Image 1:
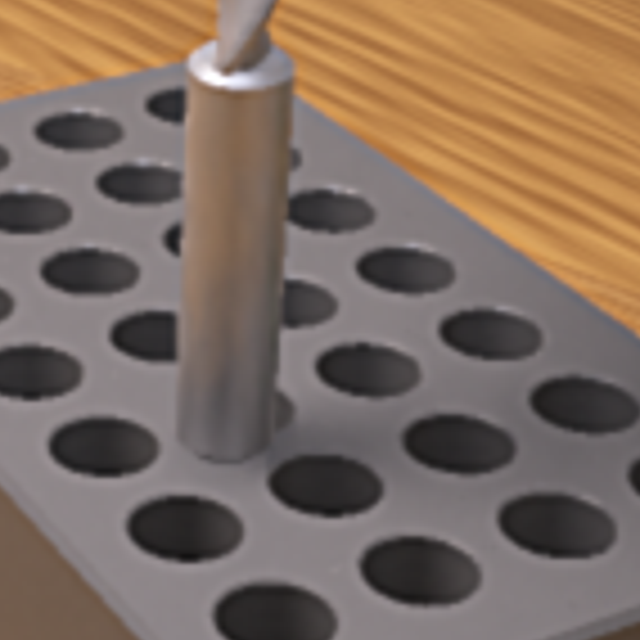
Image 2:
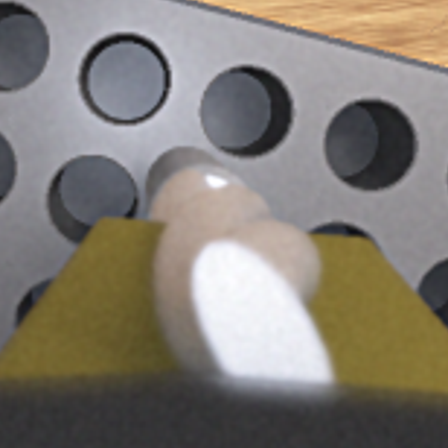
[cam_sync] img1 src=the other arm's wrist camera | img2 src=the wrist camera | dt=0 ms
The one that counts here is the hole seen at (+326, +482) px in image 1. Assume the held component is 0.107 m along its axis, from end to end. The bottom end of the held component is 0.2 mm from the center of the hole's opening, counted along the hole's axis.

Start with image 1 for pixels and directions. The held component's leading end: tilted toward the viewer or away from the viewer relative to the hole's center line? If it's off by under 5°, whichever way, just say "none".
none
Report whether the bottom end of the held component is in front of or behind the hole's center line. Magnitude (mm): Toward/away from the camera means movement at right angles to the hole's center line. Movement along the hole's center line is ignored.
Behind, 6.9 mm
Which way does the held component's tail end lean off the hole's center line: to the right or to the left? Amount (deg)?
0°
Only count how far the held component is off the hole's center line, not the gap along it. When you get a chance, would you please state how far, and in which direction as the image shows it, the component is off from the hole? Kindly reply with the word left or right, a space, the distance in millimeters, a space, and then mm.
left 11.7 mm
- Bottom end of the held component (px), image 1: [224, 440]
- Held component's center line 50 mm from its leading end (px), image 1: [243, 38]
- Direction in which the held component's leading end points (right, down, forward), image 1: [-0.01, 0.89, 0.46]
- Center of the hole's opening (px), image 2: [91, 201]
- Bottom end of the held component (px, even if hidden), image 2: [185, 185]
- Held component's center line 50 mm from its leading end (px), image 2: [204, 223]
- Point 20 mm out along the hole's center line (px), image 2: [85, 216]
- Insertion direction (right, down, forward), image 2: [0.04, 0.01, 1.00]
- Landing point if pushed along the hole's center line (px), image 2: [185, 185]
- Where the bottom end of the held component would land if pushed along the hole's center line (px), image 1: [224, 441]
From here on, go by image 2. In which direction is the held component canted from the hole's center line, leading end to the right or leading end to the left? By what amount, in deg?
0°
